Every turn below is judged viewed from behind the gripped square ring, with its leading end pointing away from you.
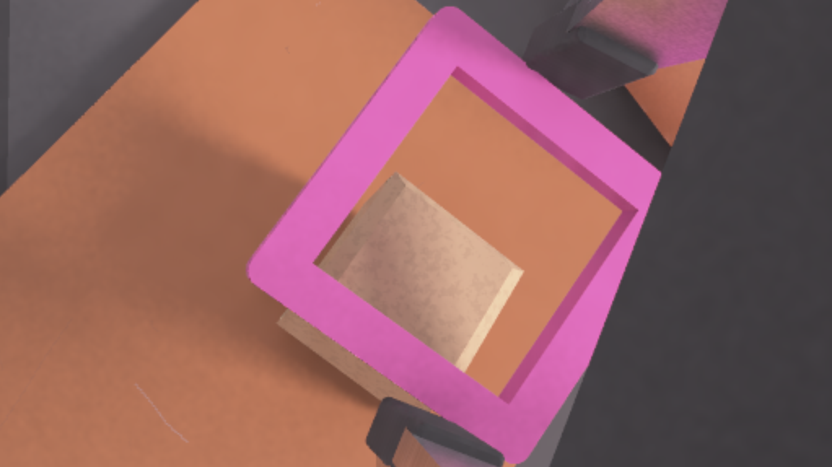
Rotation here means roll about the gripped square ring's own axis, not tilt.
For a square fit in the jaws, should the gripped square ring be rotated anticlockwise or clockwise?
Anticlockwise
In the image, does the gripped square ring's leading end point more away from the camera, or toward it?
Away
